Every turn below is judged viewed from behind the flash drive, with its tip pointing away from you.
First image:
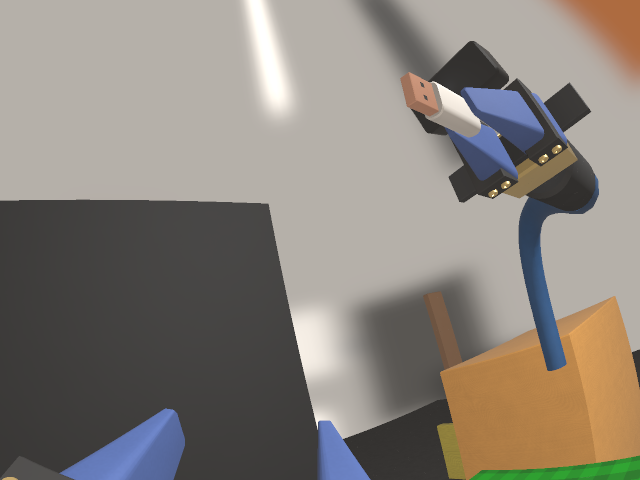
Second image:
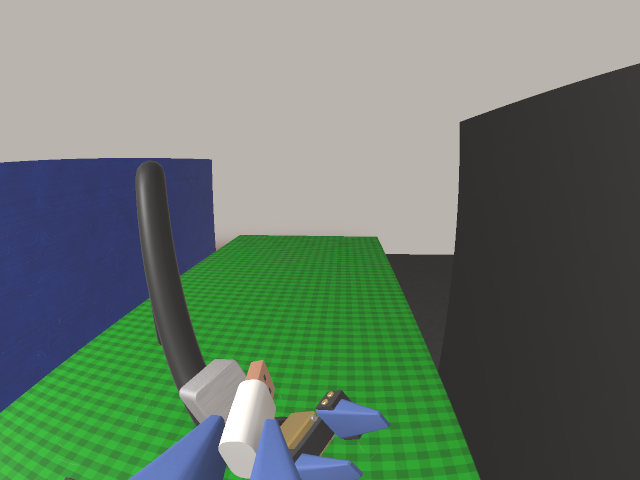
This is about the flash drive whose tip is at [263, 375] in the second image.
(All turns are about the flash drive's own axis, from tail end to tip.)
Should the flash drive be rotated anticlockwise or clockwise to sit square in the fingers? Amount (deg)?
clockwise, 14.4 degrees

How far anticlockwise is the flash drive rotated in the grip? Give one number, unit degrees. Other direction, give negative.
14.4
